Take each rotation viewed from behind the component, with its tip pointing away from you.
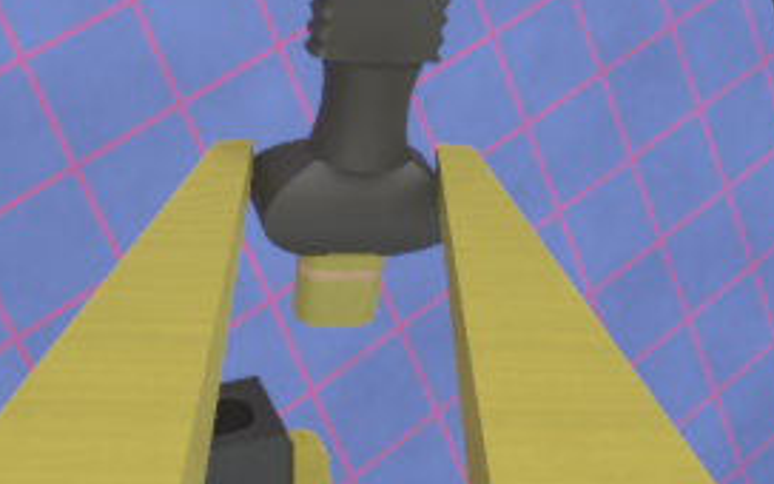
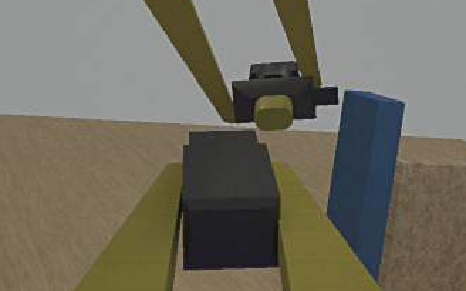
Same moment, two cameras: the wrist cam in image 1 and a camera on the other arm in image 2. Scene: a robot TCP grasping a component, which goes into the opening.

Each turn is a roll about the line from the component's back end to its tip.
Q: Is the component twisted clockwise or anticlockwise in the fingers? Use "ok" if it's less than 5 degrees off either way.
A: anticlockwise

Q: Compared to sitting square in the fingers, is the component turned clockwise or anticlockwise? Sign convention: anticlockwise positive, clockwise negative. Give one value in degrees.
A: 16
